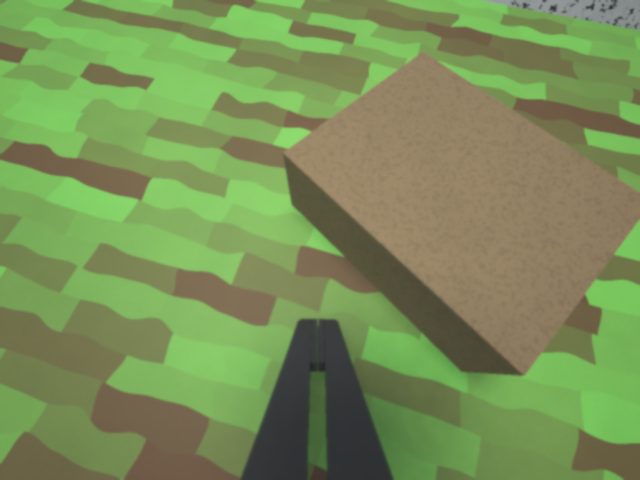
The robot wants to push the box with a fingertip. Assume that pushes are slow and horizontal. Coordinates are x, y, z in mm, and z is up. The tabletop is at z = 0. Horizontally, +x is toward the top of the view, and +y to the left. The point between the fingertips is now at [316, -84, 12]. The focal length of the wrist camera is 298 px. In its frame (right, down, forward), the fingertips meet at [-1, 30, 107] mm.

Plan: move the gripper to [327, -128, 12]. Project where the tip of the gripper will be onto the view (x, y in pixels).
[434, 291]

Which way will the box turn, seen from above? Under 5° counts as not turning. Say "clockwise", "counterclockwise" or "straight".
counterclockwise
